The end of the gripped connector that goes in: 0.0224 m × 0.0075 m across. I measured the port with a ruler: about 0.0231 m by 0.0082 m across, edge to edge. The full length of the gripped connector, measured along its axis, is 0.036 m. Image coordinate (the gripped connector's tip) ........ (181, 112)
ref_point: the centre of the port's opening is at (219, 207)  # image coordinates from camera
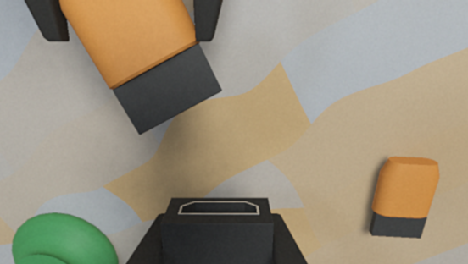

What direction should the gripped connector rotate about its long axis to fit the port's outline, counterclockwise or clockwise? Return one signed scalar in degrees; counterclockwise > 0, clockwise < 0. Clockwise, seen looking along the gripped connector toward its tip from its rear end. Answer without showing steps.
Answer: -7

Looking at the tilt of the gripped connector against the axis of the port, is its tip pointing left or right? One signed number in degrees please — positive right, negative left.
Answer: +26

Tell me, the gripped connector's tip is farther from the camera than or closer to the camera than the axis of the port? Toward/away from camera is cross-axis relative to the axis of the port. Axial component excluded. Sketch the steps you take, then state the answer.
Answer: Tip at (181, 112), port at (219, 207)
Gap along the axis ≈ 31.2 mm
Pushed straight in, it lands at (188, 223)
Its miss has a component of 14.7 px closer to the camera
Scale that way ≈ 1.5 px/mm
Offset = 14.7 / 1.5 = 9.8 mm
Answer: closer

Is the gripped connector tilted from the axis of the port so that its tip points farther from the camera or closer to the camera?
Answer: closer
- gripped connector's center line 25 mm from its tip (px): (125, 9)
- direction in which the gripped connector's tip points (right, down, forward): [0.45, 0.83, 0.33]
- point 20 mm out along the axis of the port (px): (218, 144)
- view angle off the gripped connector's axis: 87°
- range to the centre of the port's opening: 11.0 cm
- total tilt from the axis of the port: 27°
